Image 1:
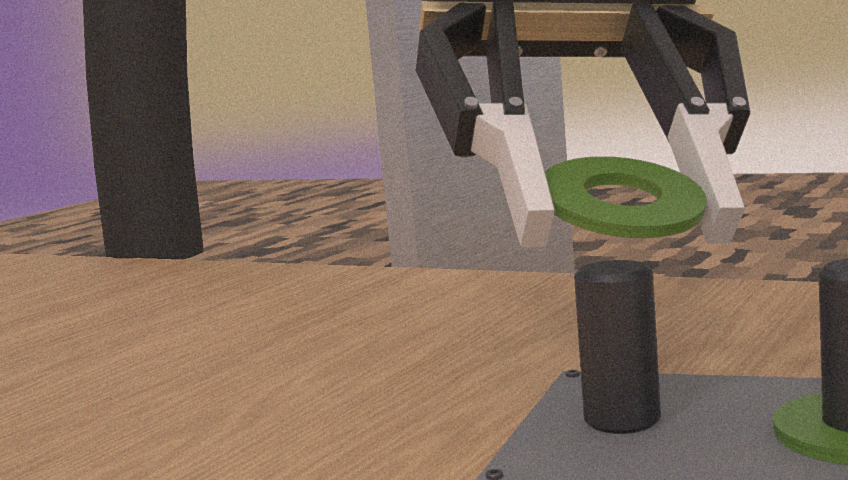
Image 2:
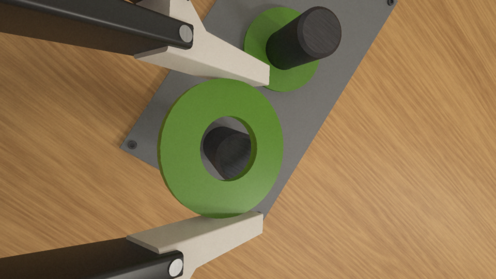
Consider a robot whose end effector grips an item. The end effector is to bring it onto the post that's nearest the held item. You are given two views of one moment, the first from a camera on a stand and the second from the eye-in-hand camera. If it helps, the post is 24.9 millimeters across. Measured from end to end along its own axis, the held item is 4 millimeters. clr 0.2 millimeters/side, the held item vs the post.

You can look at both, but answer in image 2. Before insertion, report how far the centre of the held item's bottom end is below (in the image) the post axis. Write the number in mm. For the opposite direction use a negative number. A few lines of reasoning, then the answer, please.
Leading end at [225, 148], post at [241, 159]
Gap along the axis ≈ 18.8 mm
Pushed straight on, it lands at [217, 142]
Its miss has a component of 18.3 px up in the image
Scale that way ≈ 2.11 px/mm
Offset = 18.3 / 2.11 = 8.7 mm
=> -8.7
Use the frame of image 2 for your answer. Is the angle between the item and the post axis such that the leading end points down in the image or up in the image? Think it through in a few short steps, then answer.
Leading end at [225, 148]
10 mm back along its center line: [238, 149]
If it were straight, that would be at [230, 151]
The difference has a component of 1.9 px up in the image
At about 2.71 px/mm, that's 1.9 / 2.71 = 0.7 mm
Its back end leans asin(0.7 / 10) = 4° that way, so its leading end points down in the image
=> down
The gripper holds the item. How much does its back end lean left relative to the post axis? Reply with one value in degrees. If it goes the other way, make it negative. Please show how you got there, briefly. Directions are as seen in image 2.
Leading end at [225, 148]
10 mm back along its center line: [238, 149]
If it were straight, that would be at [230, 151]
The difference has a component of 8.3 px right
At about 2.68 px/mm, that's 8.3 / 2.68 = 3.1 mm
Its back end leans asin(3.1 / 10) = 18° that way, so its leading end points left
=> -18
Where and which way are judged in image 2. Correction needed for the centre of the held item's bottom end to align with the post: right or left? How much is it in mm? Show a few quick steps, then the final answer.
Leading end at [225, 148], post at [241, 159]
Gap along the axis ≈ 18.8 mm
Pushed straight on, it lands at [217, 142]
Its miss has a component of 24.3 px left
Scale that way ≈ 2.09 px/mm
Offset = 24.3 / 2.09 = 11.6 mm
=> right, 11.6 mm
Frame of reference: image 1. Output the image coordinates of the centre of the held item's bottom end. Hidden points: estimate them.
[621, 200]
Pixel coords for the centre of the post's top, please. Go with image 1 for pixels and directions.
[612, 267]
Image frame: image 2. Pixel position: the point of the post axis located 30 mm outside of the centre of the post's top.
[261, 174]
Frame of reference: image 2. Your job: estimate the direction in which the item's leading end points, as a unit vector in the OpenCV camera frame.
[-0.56, -0.03, 0.83]
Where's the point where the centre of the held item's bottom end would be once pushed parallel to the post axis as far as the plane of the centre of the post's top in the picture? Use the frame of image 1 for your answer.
[624, 257]
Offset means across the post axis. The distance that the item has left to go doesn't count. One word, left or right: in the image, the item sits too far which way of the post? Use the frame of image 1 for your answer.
right
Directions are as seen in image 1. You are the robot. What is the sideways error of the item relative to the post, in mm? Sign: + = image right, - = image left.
+3.9 mm
